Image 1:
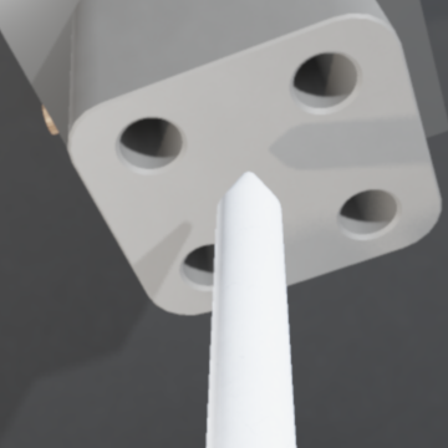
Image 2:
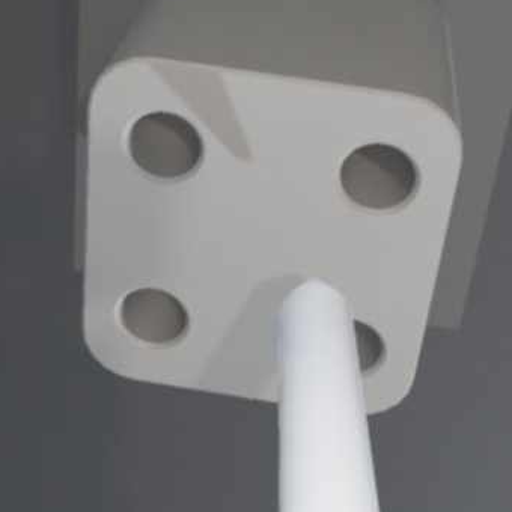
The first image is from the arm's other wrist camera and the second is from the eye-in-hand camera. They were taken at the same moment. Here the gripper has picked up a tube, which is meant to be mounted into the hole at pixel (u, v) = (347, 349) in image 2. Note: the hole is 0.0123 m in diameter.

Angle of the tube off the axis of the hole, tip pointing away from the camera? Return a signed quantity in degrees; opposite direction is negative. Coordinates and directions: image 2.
+7

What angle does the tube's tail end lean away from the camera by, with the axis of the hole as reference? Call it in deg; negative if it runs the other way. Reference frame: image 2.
-7

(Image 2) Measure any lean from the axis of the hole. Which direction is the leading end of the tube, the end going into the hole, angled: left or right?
left

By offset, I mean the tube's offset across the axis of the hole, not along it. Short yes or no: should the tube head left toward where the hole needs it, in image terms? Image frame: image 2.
No

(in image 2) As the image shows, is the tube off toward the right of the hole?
No

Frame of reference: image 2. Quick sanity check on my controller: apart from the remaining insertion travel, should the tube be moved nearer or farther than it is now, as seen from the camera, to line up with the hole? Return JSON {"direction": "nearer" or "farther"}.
{"direction": "farther"}

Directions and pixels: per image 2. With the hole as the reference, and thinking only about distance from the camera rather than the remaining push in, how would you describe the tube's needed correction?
Further from the camera
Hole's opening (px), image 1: (326, 83)
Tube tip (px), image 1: (248, 178)
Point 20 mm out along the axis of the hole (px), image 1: (353, 145)
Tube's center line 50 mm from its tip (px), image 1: (250, 392)
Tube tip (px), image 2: (312, 284)
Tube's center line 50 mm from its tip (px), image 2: (327, 498)
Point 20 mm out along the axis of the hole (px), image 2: (341, 430)
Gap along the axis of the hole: 9.3 mm
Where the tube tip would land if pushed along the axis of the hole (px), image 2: (316, 252)
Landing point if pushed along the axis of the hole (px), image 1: (241, 149)

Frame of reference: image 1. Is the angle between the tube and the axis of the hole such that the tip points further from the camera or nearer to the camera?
Further

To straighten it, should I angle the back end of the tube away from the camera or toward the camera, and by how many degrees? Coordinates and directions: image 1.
Away from the camera, 5 degrees
